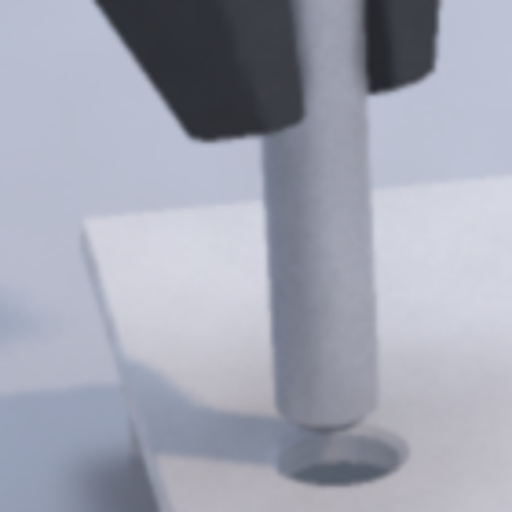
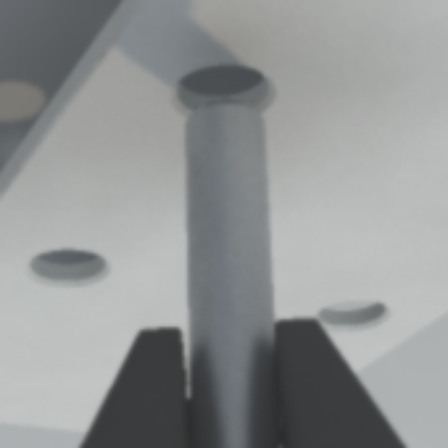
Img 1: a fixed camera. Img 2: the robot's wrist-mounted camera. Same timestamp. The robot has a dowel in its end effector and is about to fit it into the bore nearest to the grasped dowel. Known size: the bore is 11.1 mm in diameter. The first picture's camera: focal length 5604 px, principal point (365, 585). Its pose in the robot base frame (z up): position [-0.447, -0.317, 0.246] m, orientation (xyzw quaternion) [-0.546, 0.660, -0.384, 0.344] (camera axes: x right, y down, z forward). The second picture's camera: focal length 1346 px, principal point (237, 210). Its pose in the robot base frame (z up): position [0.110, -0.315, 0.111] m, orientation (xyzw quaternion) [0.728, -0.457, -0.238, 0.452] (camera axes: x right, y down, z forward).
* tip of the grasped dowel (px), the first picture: (328, 416)
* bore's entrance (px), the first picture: (338, 454)
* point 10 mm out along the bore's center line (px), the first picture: (334, 352)
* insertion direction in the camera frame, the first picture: [0.04, 0.88, 0.47]
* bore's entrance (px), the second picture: (223, 95)
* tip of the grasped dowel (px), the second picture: (224, 113)
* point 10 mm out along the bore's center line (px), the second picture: (228, 168)
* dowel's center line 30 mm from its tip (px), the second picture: (232, 356)
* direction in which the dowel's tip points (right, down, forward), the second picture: [-0.03, -0.90, 0.44]
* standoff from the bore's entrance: 3.3 mm
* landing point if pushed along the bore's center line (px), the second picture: (222, 89)
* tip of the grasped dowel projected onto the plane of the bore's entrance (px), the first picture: (329, 449)
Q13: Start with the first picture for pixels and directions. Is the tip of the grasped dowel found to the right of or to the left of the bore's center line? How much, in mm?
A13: left, 0.8 mm
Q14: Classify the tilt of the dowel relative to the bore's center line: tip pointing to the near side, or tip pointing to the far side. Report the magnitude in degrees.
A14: far side, 3°
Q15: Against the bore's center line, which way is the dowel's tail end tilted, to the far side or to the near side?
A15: near side
